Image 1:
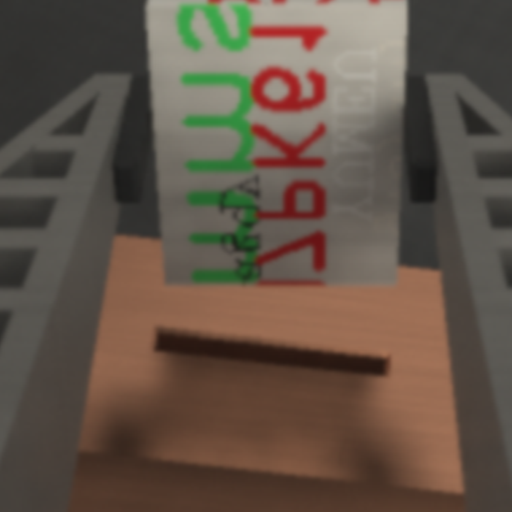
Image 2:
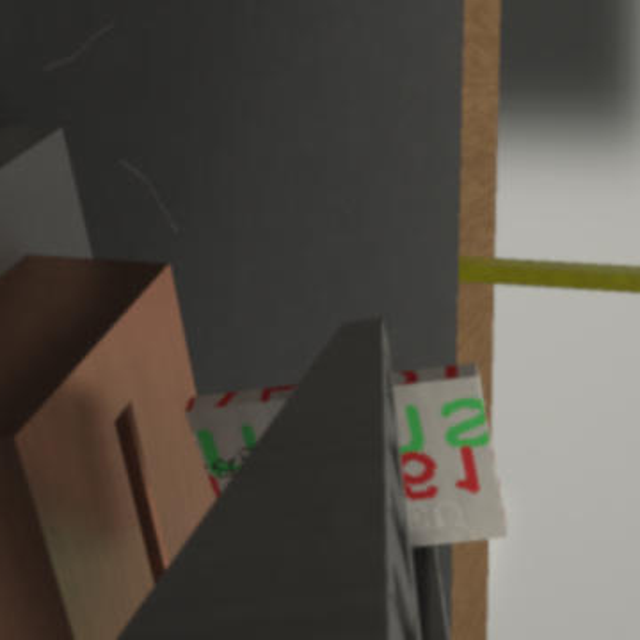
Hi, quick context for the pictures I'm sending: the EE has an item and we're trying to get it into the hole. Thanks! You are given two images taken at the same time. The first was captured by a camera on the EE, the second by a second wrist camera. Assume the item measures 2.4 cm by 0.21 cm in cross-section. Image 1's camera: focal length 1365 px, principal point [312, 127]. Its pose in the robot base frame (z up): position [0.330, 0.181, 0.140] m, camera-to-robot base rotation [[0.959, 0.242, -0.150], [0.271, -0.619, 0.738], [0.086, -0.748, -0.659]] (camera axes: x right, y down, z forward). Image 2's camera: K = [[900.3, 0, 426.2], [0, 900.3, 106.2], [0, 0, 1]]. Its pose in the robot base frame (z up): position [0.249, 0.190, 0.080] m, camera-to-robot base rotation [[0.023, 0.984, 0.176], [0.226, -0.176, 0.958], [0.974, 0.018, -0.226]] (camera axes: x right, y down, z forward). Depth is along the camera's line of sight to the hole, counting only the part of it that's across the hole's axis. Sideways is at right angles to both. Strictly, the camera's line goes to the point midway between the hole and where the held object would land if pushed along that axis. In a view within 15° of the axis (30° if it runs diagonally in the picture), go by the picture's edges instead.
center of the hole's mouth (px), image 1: [270, 351]
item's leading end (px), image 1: [280, 281]
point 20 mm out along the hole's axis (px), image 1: [284, 217]
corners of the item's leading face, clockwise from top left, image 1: [166, 275], [395, 275], [396, 287], [164, 287]
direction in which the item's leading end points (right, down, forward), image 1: [0.00, 0.87, 0.50]
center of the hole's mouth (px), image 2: [144, 501]
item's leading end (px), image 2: [214, 484]
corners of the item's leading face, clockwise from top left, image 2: [188, 397], [243, 549], [239, 564], [183, 411]
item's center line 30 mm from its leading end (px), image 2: [475, 455]
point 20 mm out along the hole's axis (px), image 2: [313, 523]
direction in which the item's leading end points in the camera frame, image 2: [-0.99, 0.14, 0.09]
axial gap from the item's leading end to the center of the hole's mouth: 7 mm
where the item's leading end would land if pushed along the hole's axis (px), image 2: [160, 477]
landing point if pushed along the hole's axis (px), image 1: [276, 324]
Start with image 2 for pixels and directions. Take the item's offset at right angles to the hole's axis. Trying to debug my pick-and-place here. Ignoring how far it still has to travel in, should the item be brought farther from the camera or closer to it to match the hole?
Closer
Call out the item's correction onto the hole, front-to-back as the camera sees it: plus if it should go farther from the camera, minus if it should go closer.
-3 mm
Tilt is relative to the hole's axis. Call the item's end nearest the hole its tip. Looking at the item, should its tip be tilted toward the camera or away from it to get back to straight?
away
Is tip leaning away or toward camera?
toward
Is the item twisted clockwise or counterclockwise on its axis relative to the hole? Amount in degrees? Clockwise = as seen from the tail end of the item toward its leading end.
counterclockwise, 3.5 deg
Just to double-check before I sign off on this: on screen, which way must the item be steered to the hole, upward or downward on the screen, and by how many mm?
Downward, 3 mm
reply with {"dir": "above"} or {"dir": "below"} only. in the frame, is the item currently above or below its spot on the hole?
{"dir": "above"}
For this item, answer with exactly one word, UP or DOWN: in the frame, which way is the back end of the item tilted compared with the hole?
UP
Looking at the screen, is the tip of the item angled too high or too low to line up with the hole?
Too low
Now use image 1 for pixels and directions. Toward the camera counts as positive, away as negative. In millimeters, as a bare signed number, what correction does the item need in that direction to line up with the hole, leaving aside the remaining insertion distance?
4
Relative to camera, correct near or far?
Near
